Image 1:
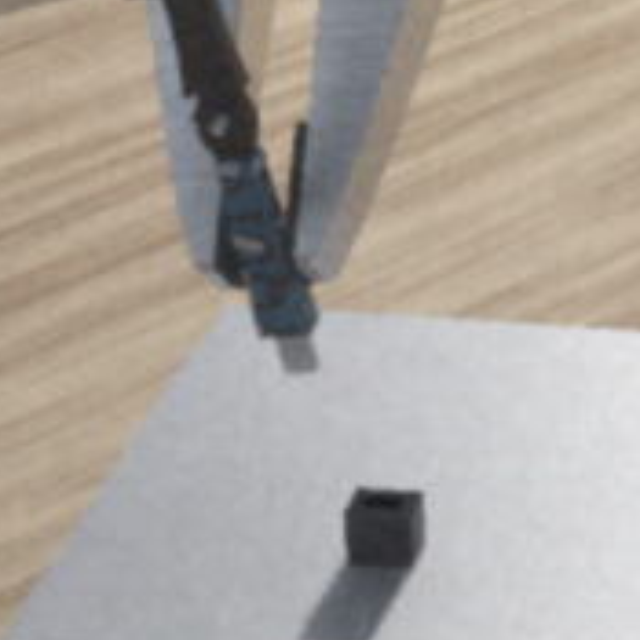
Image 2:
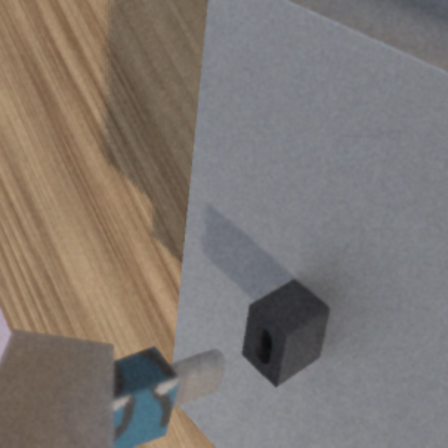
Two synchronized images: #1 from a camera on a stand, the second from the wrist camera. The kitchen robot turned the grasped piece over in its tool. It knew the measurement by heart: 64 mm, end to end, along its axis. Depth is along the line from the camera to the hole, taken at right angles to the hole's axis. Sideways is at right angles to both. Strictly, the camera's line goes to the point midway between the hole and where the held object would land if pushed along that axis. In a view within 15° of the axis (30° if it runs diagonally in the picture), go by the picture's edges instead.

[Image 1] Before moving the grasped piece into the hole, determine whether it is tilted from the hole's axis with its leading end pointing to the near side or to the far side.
Far side

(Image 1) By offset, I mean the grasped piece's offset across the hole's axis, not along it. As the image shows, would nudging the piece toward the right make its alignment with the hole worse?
No

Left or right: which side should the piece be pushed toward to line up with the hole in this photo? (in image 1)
right

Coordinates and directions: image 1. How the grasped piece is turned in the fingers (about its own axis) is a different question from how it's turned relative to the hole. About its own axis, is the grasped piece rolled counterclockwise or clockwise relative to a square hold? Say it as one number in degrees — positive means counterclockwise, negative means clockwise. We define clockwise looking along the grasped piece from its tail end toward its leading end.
-1

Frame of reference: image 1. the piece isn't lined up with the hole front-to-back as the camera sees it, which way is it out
back, away from the camera

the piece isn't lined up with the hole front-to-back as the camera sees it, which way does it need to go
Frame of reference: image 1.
forward, toward the camera
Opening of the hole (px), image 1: x=383, y=502
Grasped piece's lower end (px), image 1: x=302, y=369
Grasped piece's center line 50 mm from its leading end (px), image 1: x=199, y=29
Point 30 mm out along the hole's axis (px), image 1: x=371, y=294
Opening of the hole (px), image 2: x=263, y=345
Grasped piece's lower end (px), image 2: x=216, y=370
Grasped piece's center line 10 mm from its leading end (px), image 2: x=125, y=402
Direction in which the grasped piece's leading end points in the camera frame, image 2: [0.82, -0.04, 0.57]
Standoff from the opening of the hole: 14.5 mm
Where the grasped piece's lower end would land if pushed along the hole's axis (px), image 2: x=319, y=306
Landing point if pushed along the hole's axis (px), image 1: x=308, y=467

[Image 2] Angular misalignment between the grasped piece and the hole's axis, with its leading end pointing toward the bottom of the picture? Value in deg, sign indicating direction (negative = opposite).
9

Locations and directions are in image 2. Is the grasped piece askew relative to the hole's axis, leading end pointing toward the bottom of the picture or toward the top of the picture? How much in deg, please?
Down, 9°
